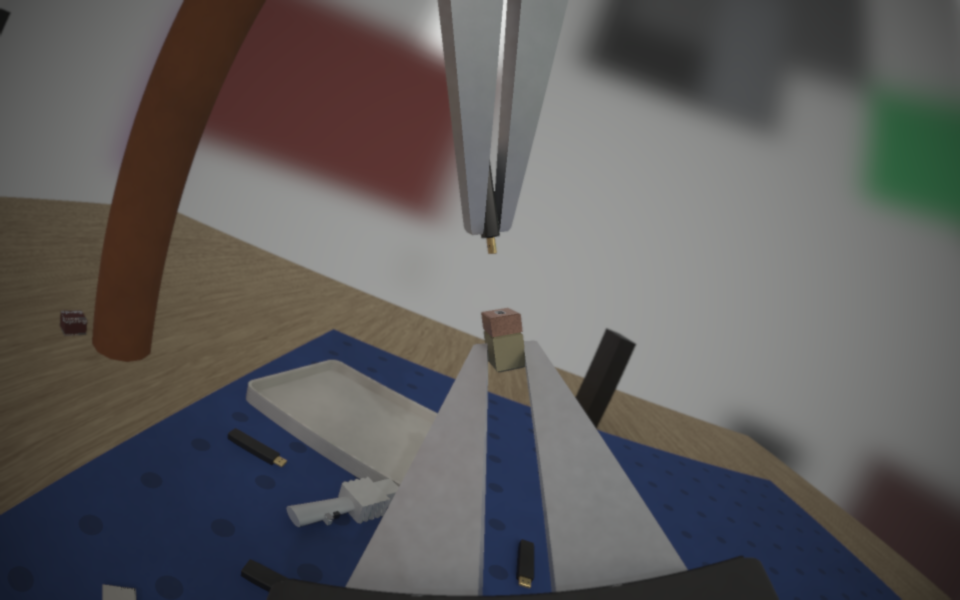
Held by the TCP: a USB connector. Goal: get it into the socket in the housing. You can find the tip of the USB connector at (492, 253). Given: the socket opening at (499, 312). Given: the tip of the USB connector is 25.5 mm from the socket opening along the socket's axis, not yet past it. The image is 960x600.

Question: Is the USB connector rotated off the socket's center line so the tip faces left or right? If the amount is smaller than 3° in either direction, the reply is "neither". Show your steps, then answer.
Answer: Tip at (492, 253)
20 mm back along its center line: (486, 207)
If it were straight, that would be at (486, 207)
The difference has a component of 0.1 px left
At about 2.36 px/mm, that's 0.1 / 2.36 = 0.0 mm
Its back end leans asin(0.0 / 20) = 0° that way
So: neither
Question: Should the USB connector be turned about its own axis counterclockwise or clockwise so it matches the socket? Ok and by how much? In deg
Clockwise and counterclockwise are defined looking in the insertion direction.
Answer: 0°
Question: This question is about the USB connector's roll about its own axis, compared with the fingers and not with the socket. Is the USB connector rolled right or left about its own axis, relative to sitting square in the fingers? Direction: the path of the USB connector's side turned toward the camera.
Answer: Left
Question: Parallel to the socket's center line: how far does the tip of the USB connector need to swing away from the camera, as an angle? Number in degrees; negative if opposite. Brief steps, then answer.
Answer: If it were straight, the USB connector would be seen about 88° from end-on
It's seen about 88° from end-on
Its back end leans 88 - 88 = 0°
So: 0
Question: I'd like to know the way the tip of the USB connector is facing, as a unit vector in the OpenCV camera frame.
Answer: [0.13, 0.98, 0.14]
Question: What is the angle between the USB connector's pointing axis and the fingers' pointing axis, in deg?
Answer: 20°
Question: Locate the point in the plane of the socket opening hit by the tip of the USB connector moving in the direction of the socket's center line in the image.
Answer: (499, 312)
